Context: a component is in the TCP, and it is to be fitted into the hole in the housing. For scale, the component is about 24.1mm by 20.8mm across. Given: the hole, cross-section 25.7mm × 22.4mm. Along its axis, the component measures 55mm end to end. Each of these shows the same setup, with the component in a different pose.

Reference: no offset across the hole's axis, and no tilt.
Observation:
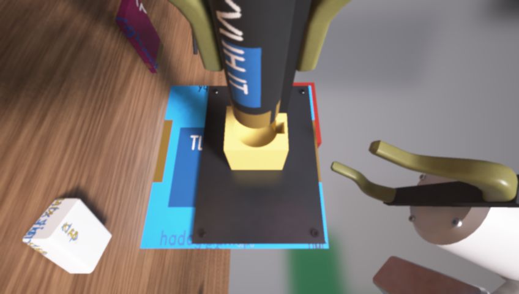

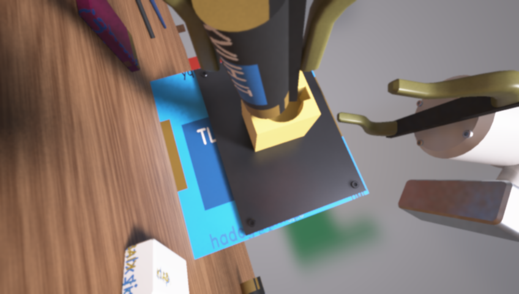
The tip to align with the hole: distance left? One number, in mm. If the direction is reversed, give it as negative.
-6.7
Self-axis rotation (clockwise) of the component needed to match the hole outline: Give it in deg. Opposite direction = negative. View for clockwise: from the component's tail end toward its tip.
-19
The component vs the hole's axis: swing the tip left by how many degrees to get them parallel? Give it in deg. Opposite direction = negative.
9
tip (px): [266, 97]

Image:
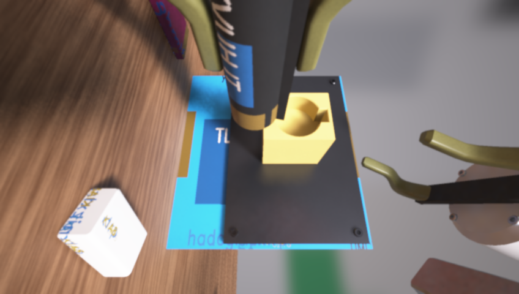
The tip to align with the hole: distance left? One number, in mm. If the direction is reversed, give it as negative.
-19.8
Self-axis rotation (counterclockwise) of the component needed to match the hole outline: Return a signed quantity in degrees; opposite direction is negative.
13
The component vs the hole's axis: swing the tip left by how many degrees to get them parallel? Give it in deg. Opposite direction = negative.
0
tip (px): [254, 109]
